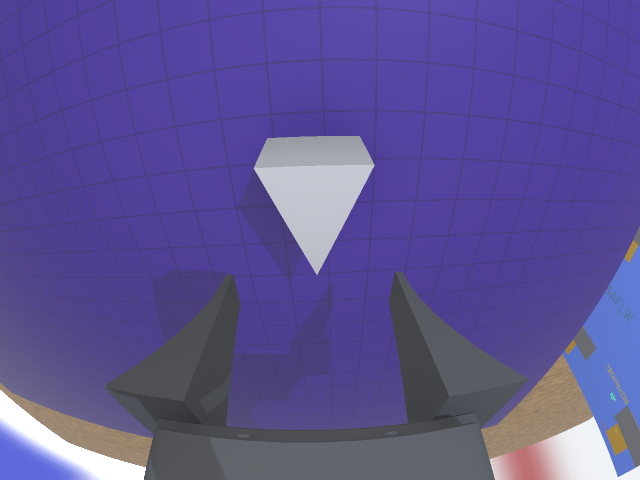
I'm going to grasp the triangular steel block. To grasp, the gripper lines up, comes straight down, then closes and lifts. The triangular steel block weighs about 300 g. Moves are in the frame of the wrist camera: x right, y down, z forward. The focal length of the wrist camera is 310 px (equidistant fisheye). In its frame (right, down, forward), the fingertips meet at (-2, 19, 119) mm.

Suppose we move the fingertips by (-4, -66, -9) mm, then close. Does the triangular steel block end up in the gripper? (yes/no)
no
